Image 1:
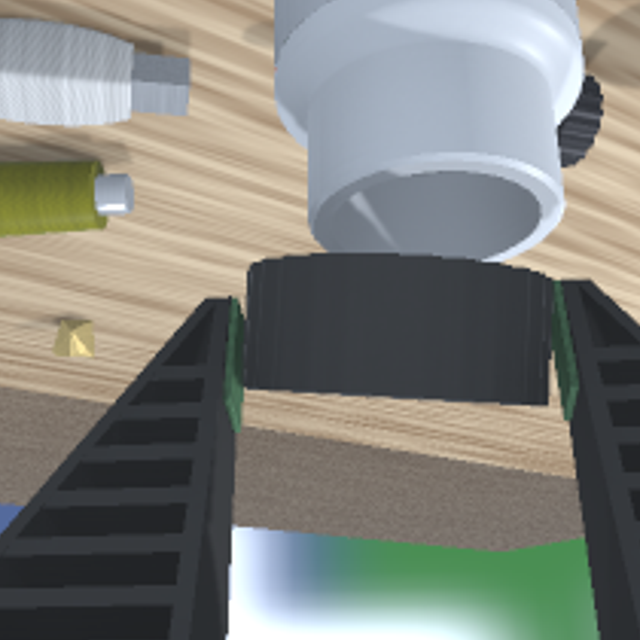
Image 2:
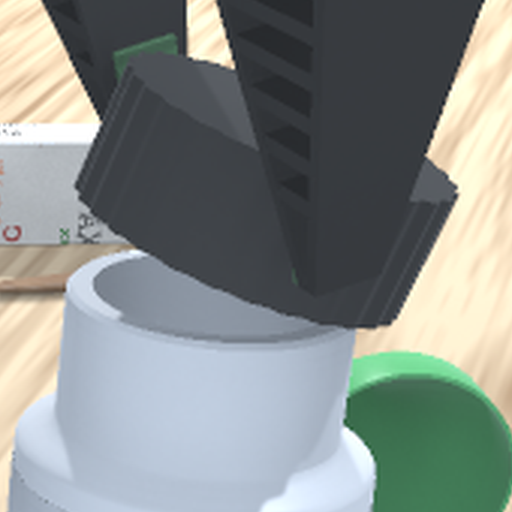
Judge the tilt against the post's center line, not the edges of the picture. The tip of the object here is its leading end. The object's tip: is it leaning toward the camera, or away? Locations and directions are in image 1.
toward
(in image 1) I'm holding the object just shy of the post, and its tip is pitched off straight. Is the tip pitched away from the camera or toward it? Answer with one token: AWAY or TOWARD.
TOWARD
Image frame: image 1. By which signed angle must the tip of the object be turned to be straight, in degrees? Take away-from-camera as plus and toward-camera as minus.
+16°
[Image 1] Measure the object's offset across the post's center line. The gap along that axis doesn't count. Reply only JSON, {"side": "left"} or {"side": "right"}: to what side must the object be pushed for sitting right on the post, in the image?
{"side": "right"}
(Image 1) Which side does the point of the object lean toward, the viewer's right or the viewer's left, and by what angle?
The viewer's right, 6°
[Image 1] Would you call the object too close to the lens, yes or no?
Yes
